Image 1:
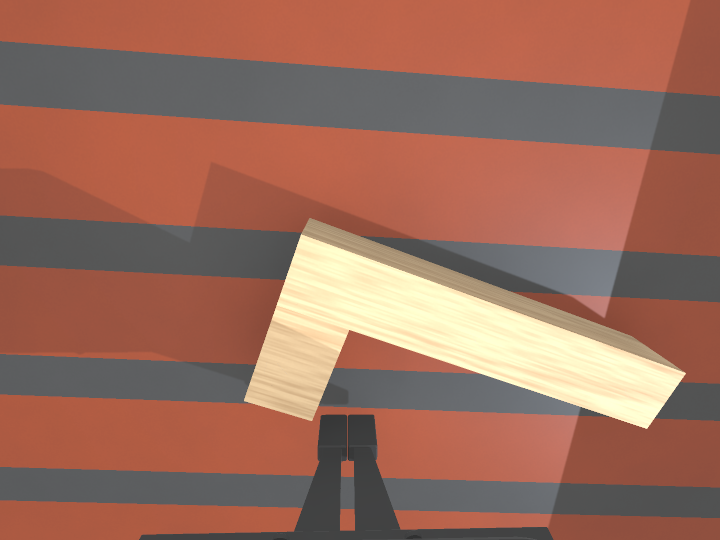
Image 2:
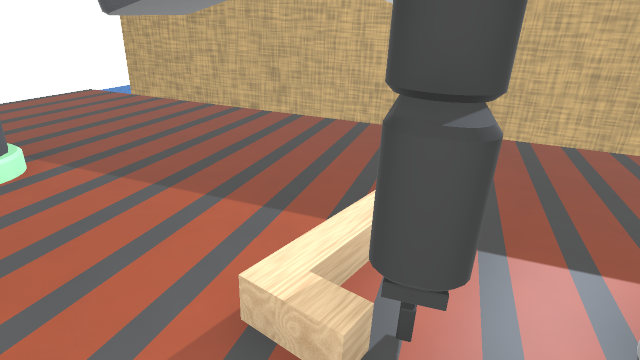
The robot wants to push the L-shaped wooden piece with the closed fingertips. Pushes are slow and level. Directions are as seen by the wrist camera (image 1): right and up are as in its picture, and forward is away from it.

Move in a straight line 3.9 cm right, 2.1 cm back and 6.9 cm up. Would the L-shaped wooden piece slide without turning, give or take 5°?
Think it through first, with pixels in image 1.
The push goes from [347, 421] to [452, 253].
In image 1, it goes mostly up.
The center of mass is at [439, 327]. Projected to the push's height, it's at [436, 321].
The push's line passes left of the center of mass.
Pushing up, left of the center of mass, turns it clockwise.
Answer: No
